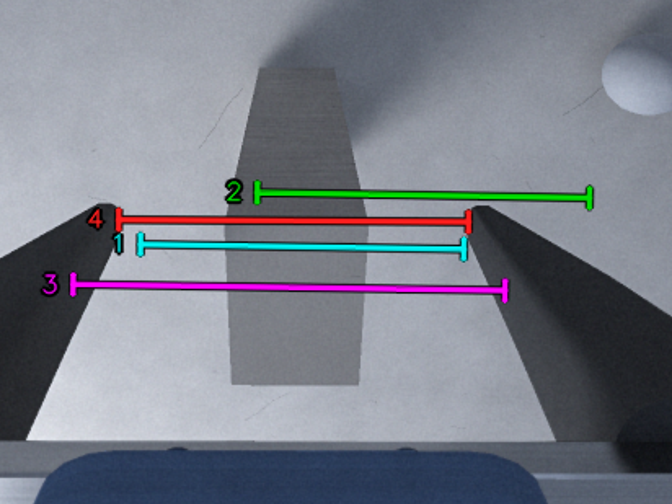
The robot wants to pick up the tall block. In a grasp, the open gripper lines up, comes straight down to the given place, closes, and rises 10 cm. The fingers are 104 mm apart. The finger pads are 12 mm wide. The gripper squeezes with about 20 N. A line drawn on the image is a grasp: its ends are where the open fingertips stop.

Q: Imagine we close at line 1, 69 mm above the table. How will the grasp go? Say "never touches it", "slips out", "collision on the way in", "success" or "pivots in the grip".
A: success
